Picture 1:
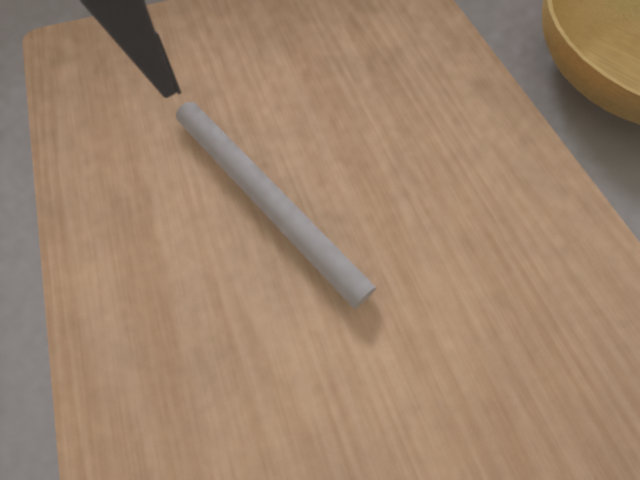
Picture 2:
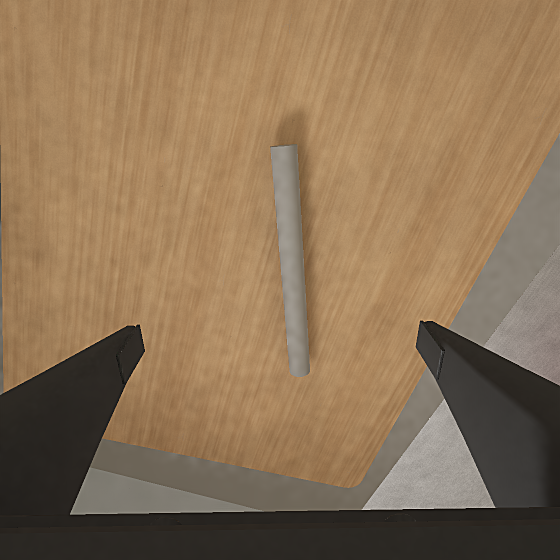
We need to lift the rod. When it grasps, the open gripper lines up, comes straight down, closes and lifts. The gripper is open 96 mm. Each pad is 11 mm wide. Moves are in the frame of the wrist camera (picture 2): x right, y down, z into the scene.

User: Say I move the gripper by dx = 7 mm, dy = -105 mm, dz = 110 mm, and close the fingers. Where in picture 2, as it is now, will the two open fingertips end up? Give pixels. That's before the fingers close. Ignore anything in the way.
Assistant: [217, 151] and [363, 149]

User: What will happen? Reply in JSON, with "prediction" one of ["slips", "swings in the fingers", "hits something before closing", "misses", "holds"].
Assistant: {"prediction": "holds"}

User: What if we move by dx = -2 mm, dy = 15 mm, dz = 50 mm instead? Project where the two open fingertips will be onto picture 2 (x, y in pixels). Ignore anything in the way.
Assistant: [177, 351] and [373, 348]

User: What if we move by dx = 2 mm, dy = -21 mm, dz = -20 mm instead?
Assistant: [124, 278] and [451, 274]
